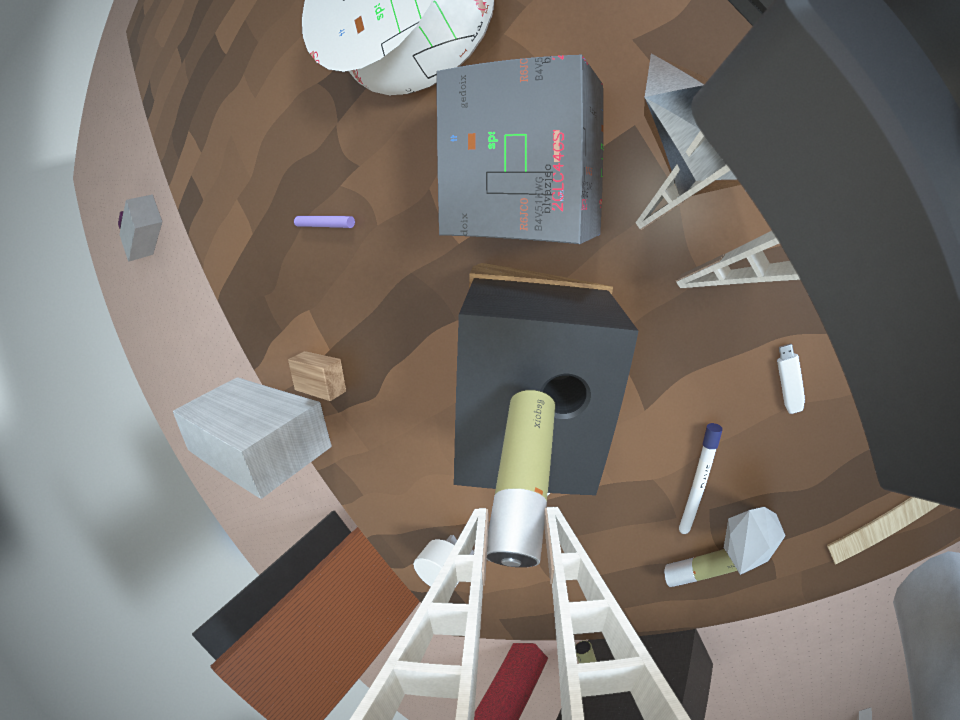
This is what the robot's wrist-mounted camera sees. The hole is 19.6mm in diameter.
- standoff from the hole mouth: 10.8 mm
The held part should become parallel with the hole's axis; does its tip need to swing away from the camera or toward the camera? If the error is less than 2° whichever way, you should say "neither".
away
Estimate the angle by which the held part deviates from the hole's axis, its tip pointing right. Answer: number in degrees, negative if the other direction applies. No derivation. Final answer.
9
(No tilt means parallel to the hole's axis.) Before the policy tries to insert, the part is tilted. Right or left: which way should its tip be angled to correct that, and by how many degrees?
Left, 9 degrees
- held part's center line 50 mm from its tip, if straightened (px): [536, 488]
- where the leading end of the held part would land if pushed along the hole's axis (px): [531, 391]
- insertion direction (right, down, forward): [0.08, -0.43, 0.90]
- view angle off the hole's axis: 31°
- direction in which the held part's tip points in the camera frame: [0.17, -0.72, 0.68]
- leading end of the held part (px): [532, 404]
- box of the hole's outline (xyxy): [542, 377, 587, 416]
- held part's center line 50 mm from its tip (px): [517, 519]
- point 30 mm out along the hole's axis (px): [572, 437]
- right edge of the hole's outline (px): [587, 394]
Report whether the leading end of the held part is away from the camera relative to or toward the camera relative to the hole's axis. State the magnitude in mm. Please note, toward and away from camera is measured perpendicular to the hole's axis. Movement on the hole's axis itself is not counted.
toward, 5.2 mm
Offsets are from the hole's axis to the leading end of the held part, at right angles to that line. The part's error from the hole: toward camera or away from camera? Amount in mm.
Toward camera, 5.2 mm.
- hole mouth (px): [565, 397]
